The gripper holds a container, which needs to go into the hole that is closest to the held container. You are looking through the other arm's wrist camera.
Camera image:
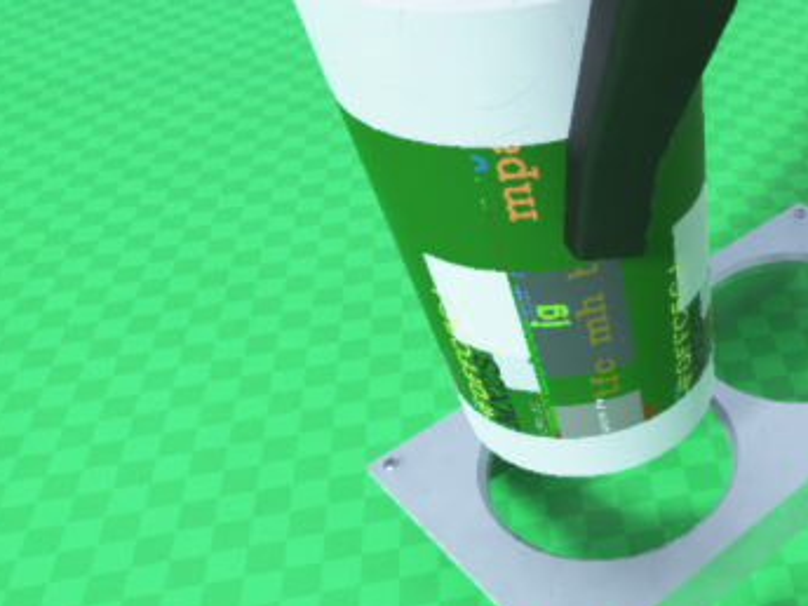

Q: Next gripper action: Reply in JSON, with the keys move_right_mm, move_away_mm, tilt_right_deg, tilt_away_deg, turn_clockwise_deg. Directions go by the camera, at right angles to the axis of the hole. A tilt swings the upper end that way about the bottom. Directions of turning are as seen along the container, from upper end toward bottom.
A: {"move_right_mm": 0.7, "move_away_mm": -0.5, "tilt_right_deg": 0, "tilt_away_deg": 0, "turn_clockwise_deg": 0}
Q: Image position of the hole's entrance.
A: [609, 453]
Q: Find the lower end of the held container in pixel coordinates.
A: [592, 387]
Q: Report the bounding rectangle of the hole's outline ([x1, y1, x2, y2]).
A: [484, 368, 731, 554]
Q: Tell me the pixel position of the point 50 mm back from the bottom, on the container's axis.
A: [552, 205]
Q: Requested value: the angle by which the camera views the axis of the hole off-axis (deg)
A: 43 deg
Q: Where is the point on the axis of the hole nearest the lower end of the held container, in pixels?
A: [595, 388]
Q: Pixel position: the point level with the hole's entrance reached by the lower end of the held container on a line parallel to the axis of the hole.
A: [606, 452]
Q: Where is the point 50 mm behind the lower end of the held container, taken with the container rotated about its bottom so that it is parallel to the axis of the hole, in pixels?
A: [552, 205]
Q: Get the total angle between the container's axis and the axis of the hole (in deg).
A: 0 deg
